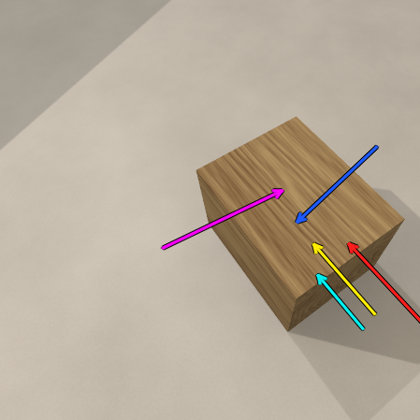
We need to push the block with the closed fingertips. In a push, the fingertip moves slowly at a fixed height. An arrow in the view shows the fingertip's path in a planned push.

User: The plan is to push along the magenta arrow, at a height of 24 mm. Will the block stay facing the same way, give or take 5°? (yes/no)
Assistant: no
